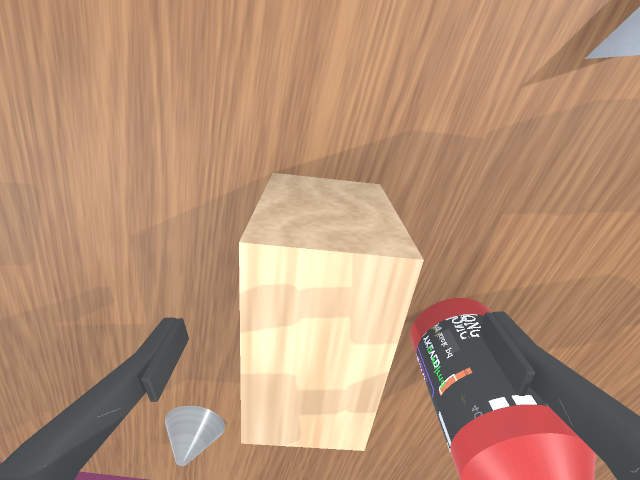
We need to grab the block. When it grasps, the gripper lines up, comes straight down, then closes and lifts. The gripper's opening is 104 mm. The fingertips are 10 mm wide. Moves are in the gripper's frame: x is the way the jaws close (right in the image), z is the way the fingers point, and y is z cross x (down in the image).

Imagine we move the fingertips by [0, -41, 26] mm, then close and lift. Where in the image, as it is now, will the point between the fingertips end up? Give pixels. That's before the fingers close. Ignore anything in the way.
[329, 191]

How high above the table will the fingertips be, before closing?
43 mm

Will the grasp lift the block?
No.
